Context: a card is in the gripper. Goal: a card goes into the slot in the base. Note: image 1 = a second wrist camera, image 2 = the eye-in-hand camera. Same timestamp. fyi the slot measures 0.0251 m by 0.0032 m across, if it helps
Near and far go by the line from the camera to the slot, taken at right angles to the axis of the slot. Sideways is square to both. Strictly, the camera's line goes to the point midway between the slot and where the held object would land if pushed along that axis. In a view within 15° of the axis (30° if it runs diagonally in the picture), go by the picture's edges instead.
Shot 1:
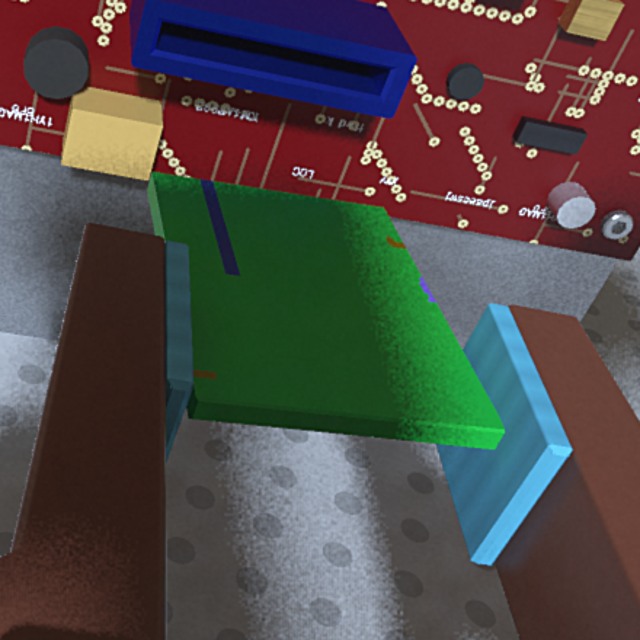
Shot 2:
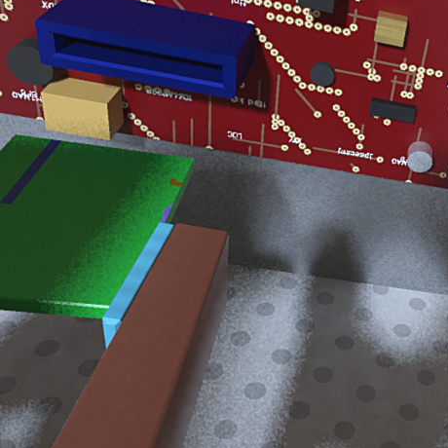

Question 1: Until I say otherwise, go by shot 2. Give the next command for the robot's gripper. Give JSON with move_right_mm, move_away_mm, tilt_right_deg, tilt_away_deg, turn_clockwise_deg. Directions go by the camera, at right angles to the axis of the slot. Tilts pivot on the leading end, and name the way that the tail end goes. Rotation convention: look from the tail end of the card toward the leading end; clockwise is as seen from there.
{"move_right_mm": -4.5, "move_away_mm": -7.2, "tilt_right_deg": -2, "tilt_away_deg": 3, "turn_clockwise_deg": 0}
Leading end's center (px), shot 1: [267, 198]
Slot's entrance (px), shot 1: [274, 61]
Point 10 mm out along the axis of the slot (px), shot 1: [288, 105]
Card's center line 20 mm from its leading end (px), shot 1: [314, 323]
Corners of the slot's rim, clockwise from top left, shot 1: [162, 22], [392, 71], [381, 98], [155, 51]
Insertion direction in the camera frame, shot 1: [-0.04, -0.59, 0.81]
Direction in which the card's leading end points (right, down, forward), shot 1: [-0.10, -0.57, 0.82]
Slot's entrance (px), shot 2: [139, 60]
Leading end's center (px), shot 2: [107, 152]
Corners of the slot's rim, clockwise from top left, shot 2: [51, 34], [222, 67], [221, 85], [54, 53]
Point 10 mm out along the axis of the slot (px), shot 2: [113, 89]
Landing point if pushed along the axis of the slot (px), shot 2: [141, 107]
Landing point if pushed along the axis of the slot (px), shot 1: [251, 131]
